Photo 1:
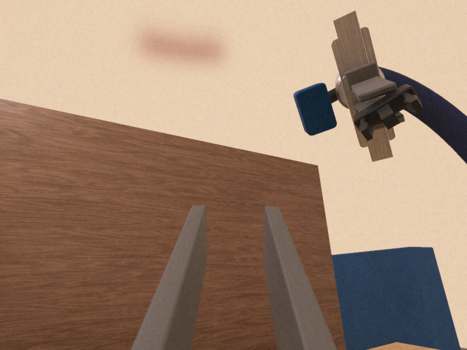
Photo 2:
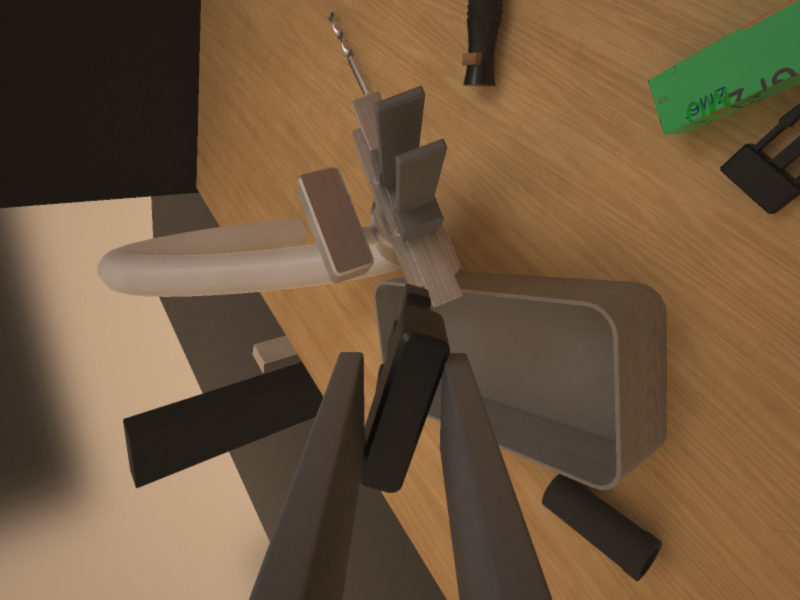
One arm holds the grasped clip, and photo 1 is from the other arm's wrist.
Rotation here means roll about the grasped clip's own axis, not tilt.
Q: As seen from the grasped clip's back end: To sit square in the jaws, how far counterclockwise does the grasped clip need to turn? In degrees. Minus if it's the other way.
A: +16
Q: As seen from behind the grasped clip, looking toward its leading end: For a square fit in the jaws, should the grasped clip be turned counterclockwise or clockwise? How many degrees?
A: counterclockwise, 16°
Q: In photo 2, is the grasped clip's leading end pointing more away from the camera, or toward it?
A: away
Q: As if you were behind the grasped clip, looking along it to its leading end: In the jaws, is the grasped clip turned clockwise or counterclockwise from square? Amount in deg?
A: clockwise, 16°
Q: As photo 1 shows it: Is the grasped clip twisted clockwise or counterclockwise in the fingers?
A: counterclockwise
